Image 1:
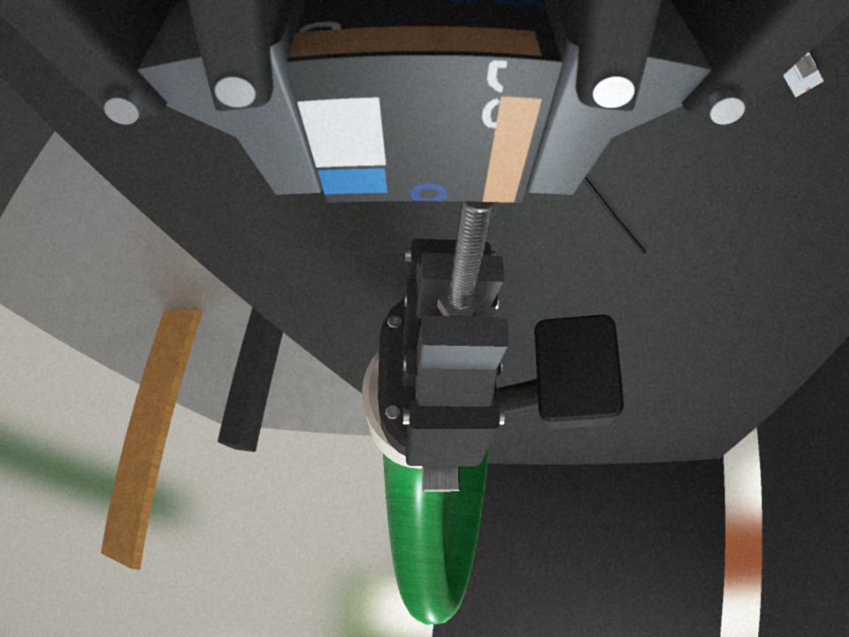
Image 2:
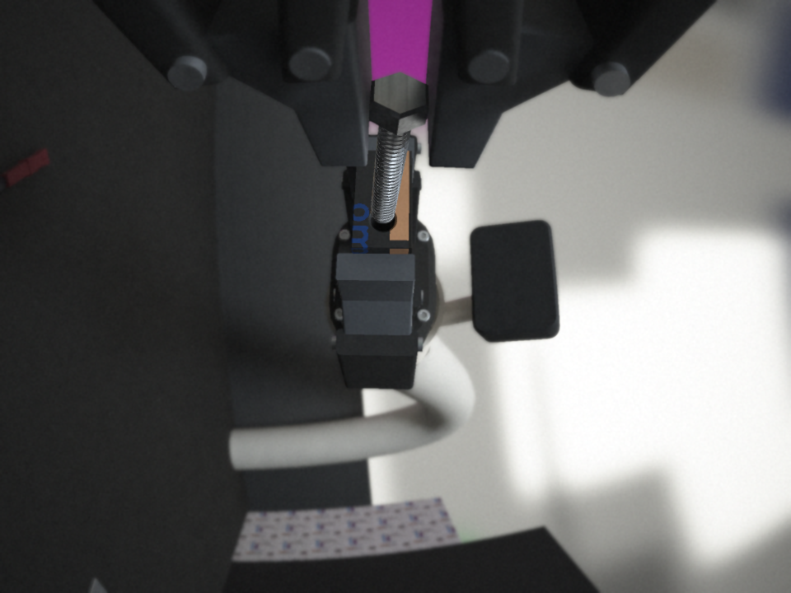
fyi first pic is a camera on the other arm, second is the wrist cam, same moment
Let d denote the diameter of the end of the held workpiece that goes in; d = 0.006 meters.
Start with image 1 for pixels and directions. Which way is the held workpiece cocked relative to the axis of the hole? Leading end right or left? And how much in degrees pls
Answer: right, 1 degree
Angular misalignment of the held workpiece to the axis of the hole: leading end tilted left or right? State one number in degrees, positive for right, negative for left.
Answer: 1
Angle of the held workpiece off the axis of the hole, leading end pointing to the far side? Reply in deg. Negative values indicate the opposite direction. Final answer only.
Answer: 5
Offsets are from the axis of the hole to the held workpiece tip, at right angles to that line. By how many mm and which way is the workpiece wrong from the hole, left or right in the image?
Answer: 2.7 mm right
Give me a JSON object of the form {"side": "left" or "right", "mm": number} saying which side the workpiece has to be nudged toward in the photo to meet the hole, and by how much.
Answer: {"side": "left", "mm": 2.7}
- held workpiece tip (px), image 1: [478, 197]
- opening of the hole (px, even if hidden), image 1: [467, 163]
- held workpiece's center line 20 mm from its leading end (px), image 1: [467, 258]
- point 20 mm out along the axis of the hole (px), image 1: [460, 228]
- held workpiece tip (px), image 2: [382, 213]
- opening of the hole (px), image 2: [382, 219]
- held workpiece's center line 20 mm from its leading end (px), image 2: [389, 167]
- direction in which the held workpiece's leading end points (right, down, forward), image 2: [-0.09, 0.29, 0.95]
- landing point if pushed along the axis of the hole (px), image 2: [383, 228]
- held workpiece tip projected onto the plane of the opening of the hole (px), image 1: [484, 165]
